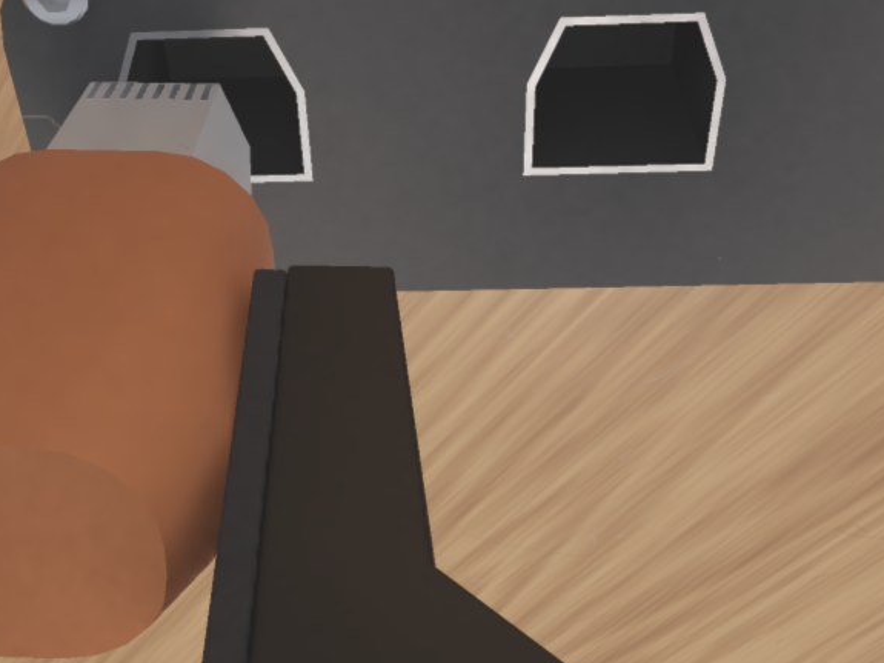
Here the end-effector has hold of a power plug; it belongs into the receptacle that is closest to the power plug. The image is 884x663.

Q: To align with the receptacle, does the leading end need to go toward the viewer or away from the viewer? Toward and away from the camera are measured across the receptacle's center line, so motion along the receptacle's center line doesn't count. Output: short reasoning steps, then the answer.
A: Leading end at (161, 158), receptacle at (211, 109)
Gap along the axis ≈ 6.4 mm
Pushed straight in, it lands at (174, 117)
Its miss has a component of 18.3 px away from the viewer
Scale that way ≈ 10.44 px/mm
Offset = 18.3 / 10.44 = 1.8 mm
Final answer: Toward
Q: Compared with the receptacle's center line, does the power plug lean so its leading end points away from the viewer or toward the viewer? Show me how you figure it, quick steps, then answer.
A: Leading end at (161, 158)
30 mm back along its center line: (74, 359)
If it were straight, that would be at (80, 426)
The difference has a component of 58.7 px toward the viewer
At about 12.09 px/mm, that's 58.7 / 12.09 = 4.9 mm
Its back end leans asin(4.9 / 30) = 9° that way, so its leading end points away from the viewer
Final answer: Away
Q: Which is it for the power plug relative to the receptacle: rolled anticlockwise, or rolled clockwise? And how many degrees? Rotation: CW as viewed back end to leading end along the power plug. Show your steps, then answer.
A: Across its leading end, its midline runs from (73, 157) to (250, 160)
Matched to the receptacle, that would run from (74, 162) to (250, 155)
So it's rolled about 3° clockwise
Final answer: Clockwise, 3°
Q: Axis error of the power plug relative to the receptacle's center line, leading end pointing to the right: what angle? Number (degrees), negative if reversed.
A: 2
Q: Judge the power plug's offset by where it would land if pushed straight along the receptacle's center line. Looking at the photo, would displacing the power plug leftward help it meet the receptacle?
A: No
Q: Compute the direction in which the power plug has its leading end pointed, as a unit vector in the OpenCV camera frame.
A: [0.03, -0.51, 0.86]
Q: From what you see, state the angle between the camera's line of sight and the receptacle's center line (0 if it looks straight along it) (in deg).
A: 31°
